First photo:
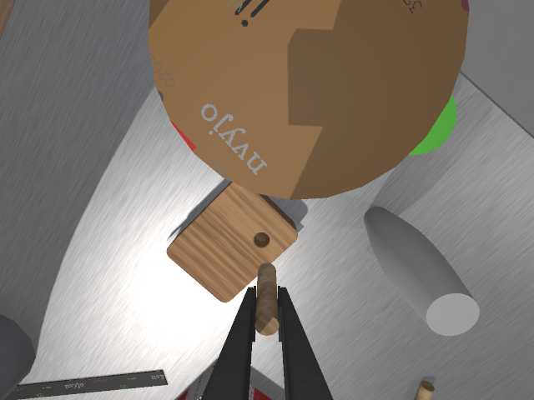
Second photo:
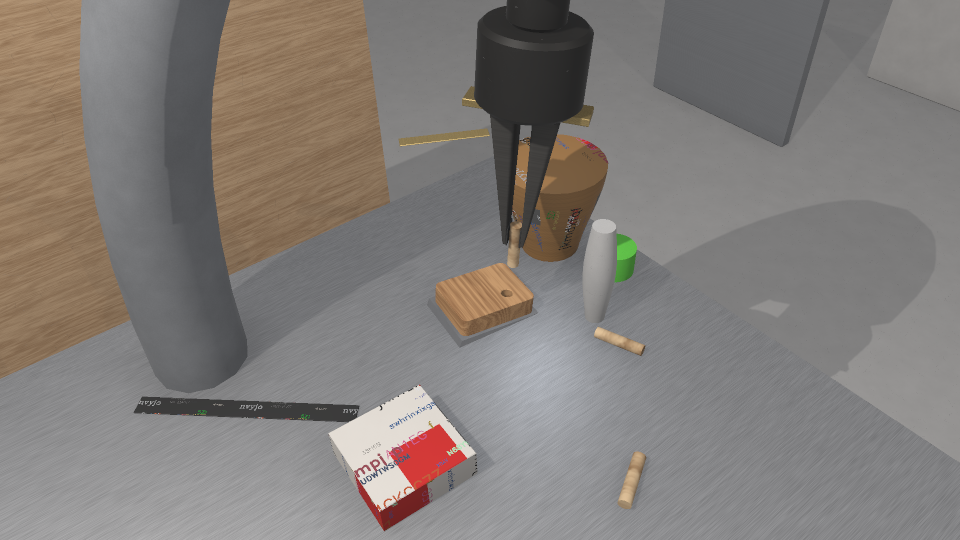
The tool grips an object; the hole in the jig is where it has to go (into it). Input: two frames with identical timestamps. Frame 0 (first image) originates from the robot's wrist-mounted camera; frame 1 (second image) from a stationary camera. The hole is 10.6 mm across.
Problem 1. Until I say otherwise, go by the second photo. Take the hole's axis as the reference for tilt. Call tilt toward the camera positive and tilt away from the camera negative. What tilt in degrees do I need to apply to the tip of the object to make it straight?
+4°
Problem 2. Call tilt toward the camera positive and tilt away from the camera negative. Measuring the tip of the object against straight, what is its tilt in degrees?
-4°
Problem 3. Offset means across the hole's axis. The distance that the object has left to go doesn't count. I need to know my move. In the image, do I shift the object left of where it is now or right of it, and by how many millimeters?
Left of it, 2.8 mm
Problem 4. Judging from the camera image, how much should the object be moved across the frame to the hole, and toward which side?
2.8 mm toward the left
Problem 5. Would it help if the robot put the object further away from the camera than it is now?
Yes
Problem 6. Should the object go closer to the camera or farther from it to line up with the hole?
Farther
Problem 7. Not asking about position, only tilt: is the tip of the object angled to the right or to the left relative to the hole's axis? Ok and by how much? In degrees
Right, 1 degree
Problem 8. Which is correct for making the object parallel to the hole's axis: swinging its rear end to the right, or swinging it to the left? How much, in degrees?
Right, 1 degree
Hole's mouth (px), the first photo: (261,240)
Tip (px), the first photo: (266,270)
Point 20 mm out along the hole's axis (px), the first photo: (261,252)
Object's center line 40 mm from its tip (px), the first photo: (267,319)
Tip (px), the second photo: (512,264)
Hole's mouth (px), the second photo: (506,292)
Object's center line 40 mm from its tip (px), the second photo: (515,228)
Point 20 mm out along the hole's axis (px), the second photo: (508,275)
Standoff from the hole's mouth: 37.1 mm
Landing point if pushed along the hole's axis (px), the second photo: (509,296)
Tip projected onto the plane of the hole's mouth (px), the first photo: (266,245)
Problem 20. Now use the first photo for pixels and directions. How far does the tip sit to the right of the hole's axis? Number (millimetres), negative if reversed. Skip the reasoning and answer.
3.5
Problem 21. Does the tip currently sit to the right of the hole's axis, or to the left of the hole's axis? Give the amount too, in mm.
Right, 3.5 mm
